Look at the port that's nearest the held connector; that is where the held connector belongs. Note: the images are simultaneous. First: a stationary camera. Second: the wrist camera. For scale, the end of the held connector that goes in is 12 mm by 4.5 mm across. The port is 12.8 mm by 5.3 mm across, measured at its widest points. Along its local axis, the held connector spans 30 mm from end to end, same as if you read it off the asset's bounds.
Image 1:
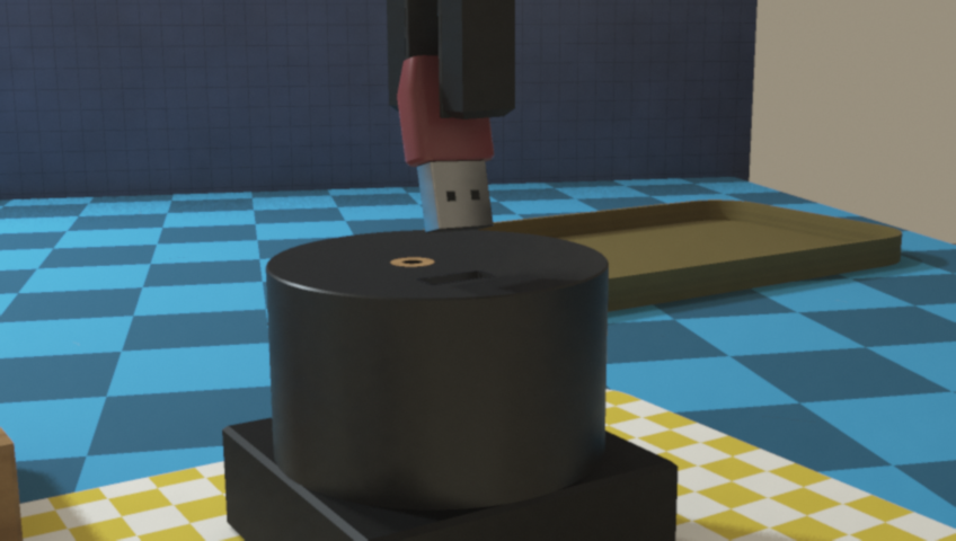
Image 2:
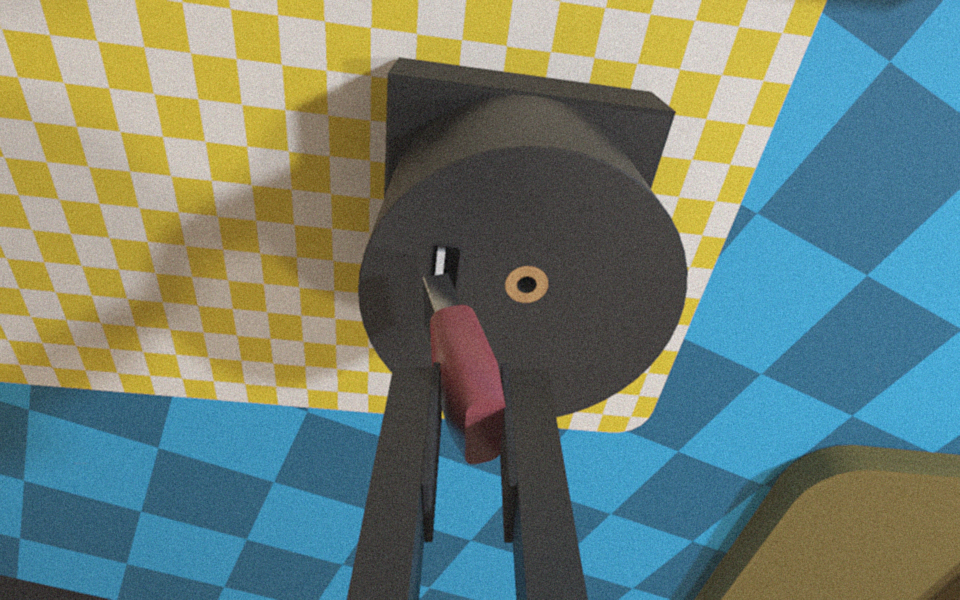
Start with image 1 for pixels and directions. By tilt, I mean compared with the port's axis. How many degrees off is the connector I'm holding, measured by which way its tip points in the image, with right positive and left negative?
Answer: 7°
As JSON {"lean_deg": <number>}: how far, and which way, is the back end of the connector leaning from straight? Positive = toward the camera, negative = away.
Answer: {"lean_deg": -15}
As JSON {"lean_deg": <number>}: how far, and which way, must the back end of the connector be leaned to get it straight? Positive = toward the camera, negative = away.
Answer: {"lean_deg": 15}
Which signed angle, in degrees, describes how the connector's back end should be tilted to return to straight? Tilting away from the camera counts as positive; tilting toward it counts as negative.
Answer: -15°
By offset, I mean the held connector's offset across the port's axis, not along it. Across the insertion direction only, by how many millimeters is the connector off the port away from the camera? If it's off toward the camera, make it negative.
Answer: -0.6 mm
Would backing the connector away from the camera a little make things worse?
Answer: No
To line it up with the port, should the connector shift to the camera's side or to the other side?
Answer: the other side
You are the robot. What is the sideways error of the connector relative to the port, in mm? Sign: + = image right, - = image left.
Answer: +0.7 mm
